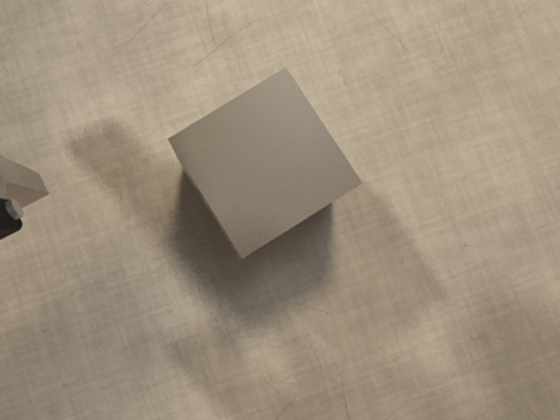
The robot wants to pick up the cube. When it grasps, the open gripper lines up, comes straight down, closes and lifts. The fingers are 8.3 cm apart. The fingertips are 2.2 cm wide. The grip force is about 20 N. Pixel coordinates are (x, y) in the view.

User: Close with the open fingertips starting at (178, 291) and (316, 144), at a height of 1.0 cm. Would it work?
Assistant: Yes.
